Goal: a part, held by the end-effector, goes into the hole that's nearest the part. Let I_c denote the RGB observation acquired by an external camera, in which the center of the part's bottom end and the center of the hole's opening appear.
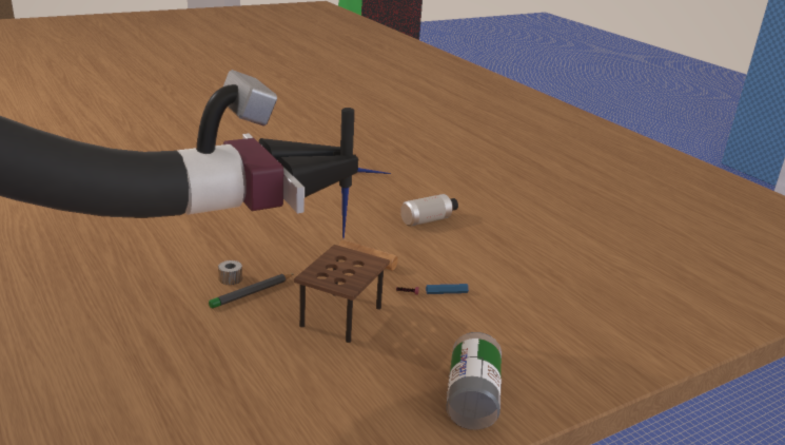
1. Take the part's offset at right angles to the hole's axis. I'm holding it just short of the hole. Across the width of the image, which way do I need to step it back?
To the left.
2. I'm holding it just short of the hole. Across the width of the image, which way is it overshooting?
To the right.
